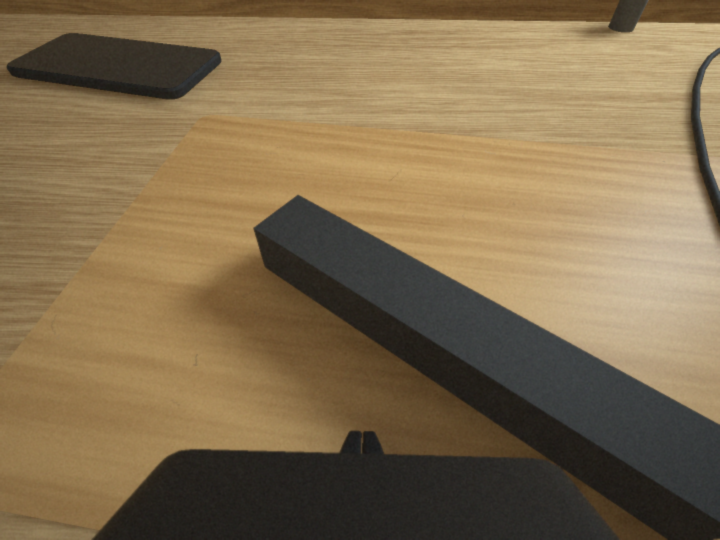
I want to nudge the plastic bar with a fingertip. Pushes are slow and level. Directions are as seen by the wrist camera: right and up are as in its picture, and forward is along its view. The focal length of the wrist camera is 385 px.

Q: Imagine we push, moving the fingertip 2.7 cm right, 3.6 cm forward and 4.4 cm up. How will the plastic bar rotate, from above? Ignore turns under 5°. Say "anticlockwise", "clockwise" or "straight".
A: clockwise

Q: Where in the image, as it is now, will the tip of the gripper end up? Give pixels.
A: (424, 301)

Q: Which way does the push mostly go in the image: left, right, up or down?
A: up
